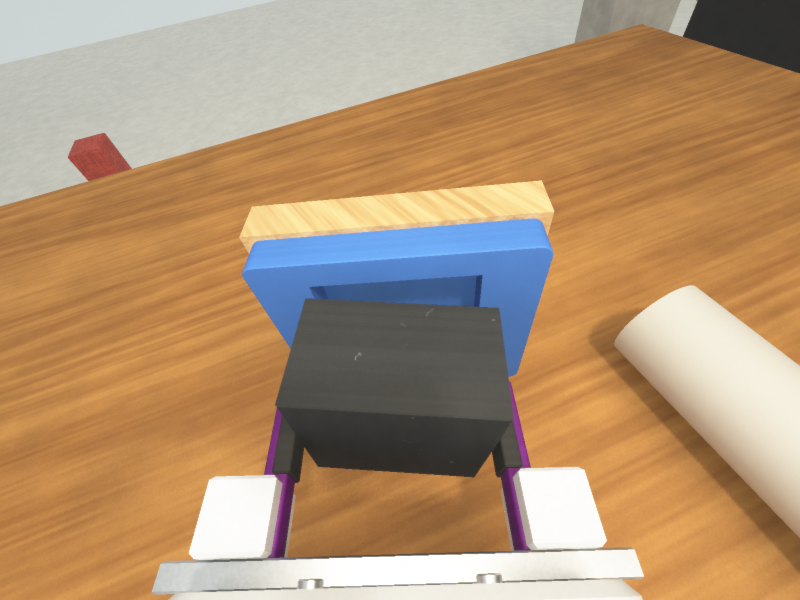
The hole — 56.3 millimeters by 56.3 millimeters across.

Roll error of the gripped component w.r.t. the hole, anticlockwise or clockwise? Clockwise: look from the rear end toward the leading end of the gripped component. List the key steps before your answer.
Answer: Across its leading end, its midline runs from (321, 347) to (481, 355)
Matched to the hole, that would run from (323, 351) to (482, 351)
So it's rolled about 6° clockwise
Final answer: clockwise
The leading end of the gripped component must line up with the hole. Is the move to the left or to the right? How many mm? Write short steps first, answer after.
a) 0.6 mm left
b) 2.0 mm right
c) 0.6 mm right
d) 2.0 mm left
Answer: Leading end at (401, 351), hole at (402, 329)
Gap along the axis ≈ 13.1 mm
Pushed straight in, it lands at (401, 320)
Its miss has a component of 1.7 px to the left
Scale that way ≈ 2.66 px/mm
Offset = 1.7 / 2.66 = 0.6 mm
Final answer: c
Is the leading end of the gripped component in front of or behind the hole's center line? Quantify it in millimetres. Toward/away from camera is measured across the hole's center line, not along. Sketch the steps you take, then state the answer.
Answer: Leading end at (401, 351), hole at (402, 329)
Gap along the axis ≈ 13.1 mm
Pushed straight in, it lands at (401, 320)
Its miss has a component of 9.2 px toward the viewer
Scale that way ≈ 1.51 px/mm
Offset = 9.2 / 1.51 = 6.1 mm
Final answer: 6.1 mm in front
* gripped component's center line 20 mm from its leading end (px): (397, 407)
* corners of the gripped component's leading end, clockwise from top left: (305, 297), (499, 306), (469, 390), (333, 382)
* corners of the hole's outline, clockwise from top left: (309, 286), (482, 274), (473, 361), (347, 368)
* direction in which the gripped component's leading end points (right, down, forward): [0.06, -0.78, 0.62]
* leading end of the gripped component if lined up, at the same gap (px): (402, 360)
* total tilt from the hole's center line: 3°
